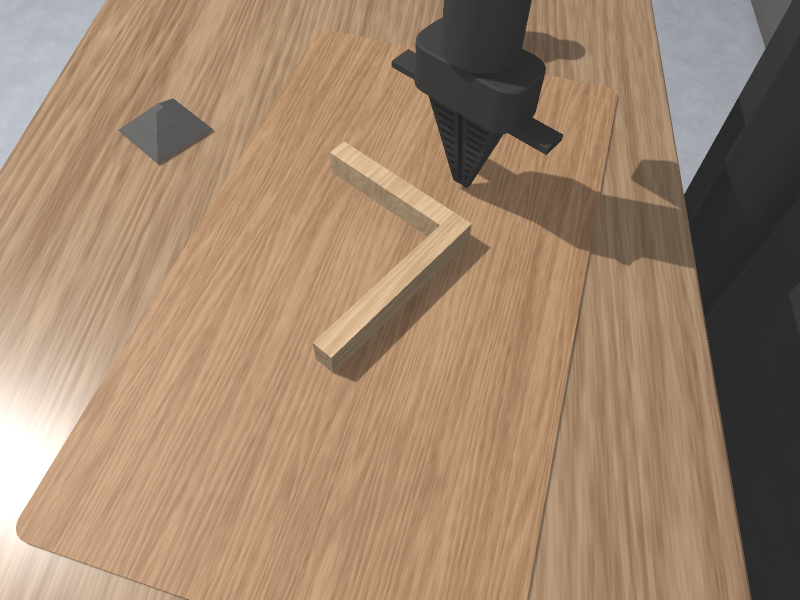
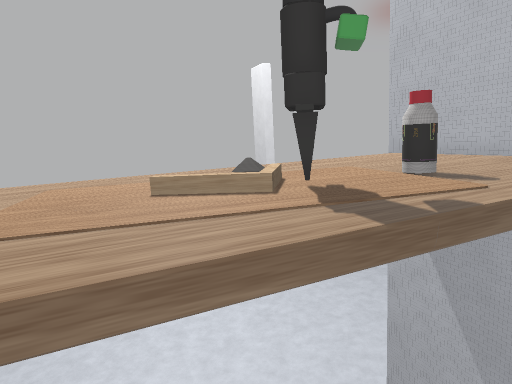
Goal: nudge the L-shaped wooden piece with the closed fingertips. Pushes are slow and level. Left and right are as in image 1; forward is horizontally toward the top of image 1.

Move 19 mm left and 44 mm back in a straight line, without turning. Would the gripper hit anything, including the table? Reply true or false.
true
